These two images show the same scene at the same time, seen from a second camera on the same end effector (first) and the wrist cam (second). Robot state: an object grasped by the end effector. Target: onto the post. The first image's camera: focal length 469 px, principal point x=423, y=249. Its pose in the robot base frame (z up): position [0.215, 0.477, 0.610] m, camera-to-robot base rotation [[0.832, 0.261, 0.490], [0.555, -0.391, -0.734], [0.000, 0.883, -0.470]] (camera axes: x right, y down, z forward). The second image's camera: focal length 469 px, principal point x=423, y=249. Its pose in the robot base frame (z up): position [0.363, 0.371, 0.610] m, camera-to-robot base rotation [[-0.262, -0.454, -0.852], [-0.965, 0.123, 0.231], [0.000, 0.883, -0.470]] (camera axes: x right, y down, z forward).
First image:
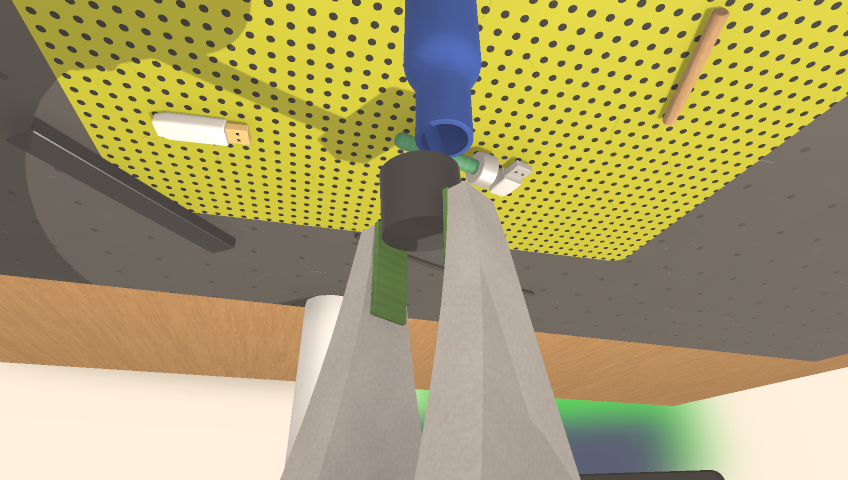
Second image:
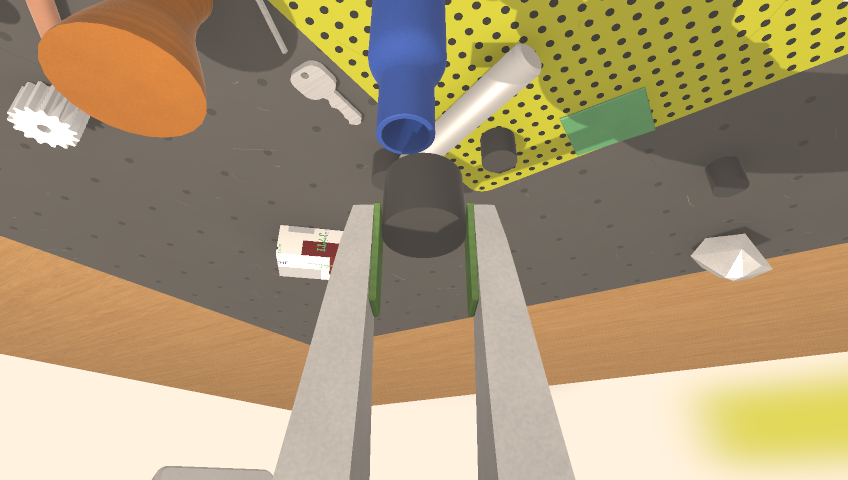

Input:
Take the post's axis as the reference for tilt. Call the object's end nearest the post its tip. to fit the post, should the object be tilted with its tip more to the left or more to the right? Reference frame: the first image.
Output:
right
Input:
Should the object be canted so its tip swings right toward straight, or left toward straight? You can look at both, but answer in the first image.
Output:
Right
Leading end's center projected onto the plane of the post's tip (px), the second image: x=423, y=147
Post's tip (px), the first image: x=444, y=140
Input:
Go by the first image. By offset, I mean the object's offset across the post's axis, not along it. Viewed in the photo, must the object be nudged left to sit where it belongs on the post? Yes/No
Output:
No
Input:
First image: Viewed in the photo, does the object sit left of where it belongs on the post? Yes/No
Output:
Yes
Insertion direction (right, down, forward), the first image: [0.00, -0.88, 0.47]
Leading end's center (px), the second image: x=423, y=180
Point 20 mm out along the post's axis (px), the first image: x=446, y=203
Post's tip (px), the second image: x=405, y=136
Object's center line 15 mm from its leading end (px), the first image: x=423, y=226
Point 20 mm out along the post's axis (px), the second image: x=404, y=199
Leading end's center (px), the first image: x=419, y=172
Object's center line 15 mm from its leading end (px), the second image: x=423, y=226
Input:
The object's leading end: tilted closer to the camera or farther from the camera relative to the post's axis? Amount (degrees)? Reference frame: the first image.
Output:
Closer, 5 degrees
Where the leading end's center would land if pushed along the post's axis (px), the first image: x=419, y=139
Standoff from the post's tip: 10.9 mm
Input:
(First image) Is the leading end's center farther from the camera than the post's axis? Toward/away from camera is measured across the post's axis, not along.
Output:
No
